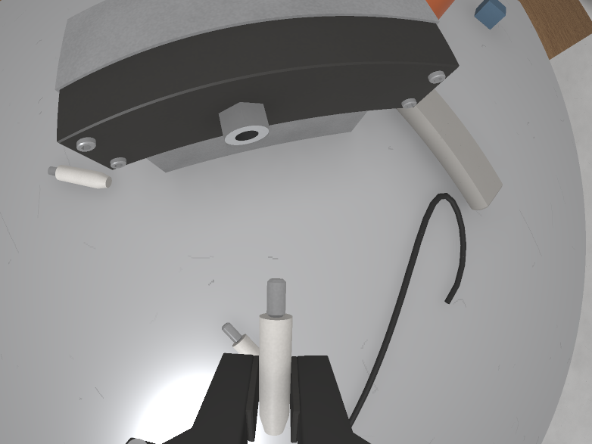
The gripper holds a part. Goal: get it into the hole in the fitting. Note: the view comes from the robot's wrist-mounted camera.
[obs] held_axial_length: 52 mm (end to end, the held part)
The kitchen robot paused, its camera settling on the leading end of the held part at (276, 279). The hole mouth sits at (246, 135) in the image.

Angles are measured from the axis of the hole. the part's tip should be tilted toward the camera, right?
yes

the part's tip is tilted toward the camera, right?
no

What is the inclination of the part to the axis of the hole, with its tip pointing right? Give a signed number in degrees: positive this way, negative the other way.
15

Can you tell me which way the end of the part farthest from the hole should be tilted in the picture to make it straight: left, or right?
Right

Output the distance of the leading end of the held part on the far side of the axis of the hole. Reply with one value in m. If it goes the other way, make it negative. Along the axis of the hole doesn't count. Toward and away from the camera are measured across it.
0.013

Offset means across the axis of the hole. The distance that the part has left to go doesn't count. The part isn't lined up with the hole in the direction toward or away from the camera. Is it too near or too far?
Too far
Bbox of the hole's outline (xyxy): [235, 130, 258, 140]
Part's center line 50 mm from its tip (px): (274, 425)
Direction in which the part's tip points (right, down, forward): [0.02, -1.00, 0.04]
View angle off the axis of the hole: 67°
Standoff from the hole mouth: 0.038 m
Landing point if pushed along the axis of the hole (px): (246, 152)
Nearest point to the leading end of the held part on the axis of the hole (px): (282, 284)
